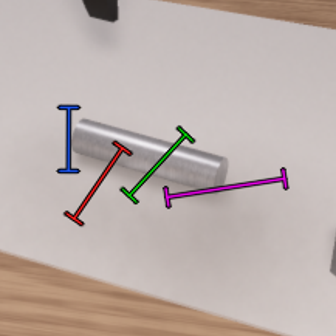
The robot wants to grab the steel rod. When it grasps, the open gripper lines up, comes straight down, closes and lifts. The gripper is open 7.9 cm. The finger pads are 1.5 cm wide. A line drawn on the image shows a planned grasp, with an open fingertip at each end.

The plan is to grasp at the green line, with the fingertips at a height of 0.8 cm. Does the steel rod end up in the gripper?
Yes
